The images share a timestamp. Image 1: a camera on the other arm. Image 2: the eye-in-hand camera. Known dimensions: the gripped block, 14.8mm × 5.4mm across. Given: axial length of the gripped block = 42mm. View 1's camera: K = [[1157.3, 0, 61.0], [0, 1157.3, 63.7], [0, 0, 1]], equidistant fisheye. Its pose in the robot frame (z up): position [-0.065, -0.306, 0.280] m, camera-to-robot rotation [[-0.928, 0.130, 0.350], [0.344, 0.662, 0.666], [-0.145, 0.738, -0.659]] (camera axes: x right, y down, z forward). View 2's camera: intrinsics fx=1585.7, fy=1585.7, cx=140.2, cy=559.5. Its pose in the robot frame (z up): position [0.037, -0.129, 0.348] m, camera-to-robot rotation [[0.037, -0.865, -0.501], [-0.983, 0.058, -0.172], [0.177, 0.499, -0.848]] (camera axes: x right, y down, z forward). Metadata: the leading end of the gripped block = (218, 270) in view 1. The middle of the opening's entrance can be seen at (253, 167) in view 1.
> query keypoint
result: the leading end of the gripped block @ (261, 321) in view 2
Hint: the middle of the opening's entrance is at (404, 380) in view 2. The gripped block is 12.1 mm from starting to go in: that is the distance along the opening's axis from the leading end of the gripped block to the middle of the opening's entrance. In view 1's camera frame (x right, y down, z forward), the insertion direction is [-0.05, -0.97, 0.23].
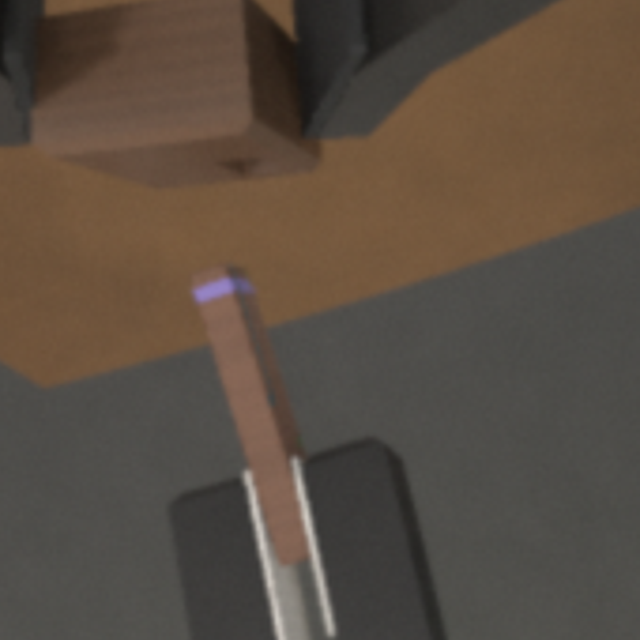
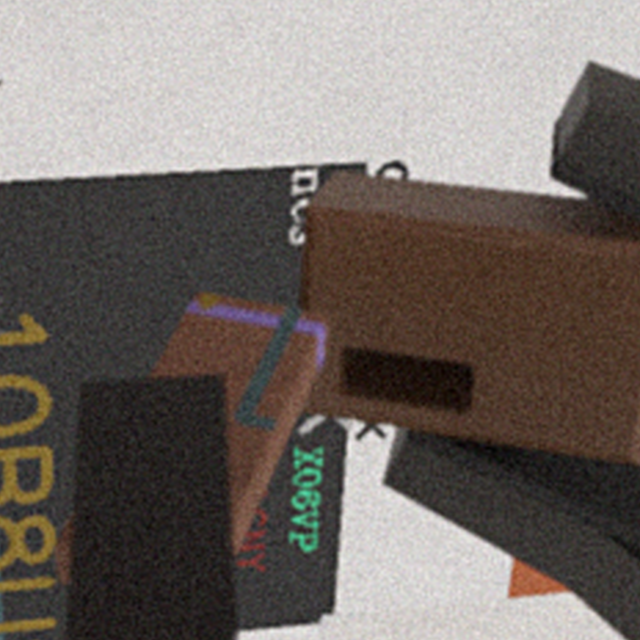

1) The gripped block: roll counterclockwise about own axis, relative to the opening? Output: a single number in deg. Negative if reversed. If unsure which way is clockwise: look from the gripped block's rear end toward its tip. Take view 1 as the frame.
-3
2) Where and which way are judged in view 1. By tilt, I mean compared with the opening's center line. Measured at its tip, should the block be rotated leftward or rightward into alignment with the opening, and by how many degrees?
Rightward, 14°
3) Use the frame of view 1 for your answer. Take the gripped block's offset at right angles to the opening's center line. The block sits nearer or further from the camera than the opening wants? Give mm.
Further, 15.9 mm.
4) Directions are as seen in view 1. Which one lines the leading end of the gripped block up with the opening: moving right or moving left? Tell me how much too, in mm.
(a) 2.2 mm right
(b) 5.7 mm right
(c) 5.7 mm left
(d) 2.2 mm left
b
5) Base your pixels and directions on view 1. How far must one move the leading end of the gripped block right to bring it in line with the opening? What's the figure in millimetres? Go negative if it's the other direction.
5.7
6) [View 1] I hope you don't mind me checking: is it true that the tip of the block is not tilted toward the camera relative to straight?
Yes
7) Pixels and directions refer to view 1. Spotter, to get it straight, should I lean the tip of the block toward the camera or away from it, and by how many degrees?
Toward the camera, 4°
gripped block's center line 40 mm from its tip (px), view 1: (303, 539)
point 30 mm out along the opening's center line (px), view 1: (269, 400)
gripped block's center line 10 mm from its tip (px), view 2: (234, 375)
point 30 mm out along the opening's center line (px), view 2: (342, 491)
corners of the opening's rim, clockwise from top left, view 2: (340, 345), (476, 364), (470, 414), (336, 394)
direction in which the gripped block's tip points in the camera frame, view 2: [0.33, -0.66, 0.67]
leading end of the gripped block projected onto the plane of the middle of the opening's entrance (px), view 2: (291, 285)
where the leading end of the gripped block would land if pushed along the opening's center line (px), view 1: (213, 185)
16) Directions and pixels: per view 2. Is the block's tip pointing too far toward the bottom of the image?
No
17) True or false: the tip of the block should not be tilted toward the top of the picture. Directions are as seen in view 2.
True
